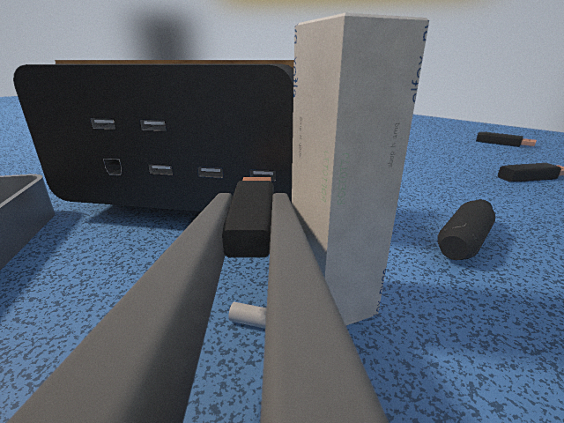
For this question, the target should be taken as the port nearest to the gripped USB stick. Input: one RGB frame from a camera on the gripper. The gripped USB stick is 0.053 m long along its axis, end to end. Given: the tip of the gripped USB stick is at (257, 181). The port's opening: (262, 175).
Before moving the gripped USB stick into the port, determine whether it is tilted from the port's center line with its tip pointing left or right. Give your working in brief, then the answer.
Tip at (257, 181)
50 mm back along its center line: (247, 239)
If it were straight, that would be at (218, 237)
The difference has a component of 27.6 px right
At about 3.23 px/mm, that's 27.6 / 3.23 = 8.5 mm
Its back end leans asin(8.5 / 50) = 10° that way, so its tip points left
Answer: Left
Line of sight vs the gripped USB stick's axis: 20 degrees
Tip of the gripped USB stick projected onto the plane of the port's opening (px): (262, 173)
